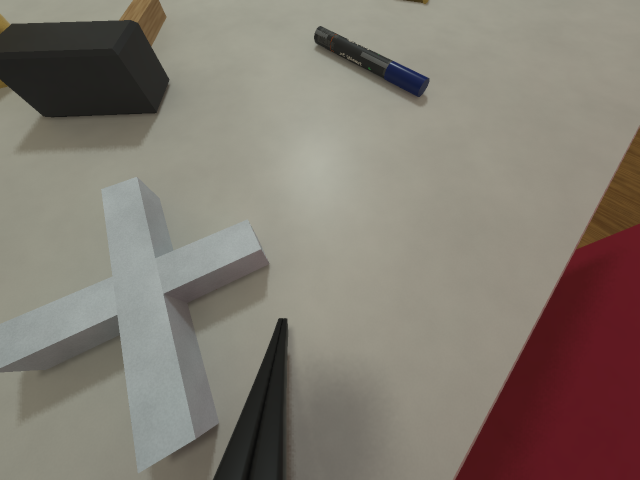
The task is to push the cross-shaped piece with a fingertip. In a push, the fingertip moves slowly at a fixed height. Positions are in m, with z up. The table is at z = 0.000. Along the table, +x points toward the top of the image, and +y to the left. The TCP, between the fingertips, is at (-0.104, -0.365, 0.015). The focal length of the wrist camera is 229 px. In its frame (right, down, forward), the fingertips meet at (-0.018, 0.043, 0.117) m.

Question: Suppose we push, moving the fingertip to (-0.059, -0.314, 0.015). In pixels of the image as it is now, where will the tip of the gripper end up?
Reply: (203, 244)

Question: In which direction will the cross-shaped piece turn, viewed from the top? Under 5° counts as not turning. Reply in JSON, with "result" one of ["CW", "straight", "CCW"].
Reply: {"result": "CCW"}

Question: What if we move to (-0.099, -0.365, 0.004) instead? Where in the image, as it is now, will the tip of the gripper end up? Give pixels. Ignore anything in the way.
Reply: (287, 316)

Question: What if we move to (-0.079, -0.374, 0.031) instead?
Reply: (300, 265)

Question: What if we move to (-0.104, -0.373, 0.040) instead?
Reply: (294, 316)

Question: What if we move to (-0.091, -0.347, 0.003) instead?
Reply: (257, 301)

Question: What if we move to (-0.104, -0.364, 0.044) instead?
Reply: (271, 315)

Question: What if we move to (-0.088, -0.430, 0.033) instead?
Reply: (419, 282)

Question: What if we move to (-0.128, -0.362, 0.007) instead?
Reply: (277, 375)
